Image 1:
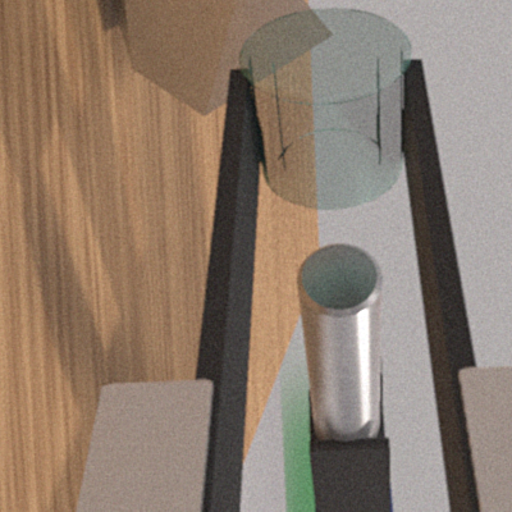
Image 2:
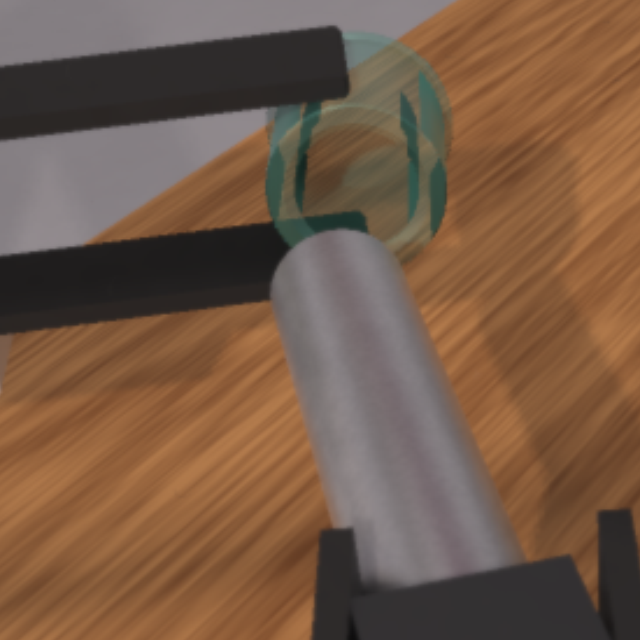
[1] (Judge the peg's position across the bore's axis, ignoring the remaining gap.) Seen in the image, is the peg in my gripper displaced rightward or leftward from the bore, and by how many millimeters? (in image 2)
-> Leftward, 2 mm
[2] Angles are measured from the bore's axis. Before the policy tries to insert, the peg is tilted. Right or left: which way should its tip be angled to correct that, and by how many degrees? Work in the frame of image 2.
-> Right, 11 degrees
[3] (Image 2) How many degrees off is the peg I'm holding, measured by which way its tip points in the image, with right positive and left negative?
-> -11°
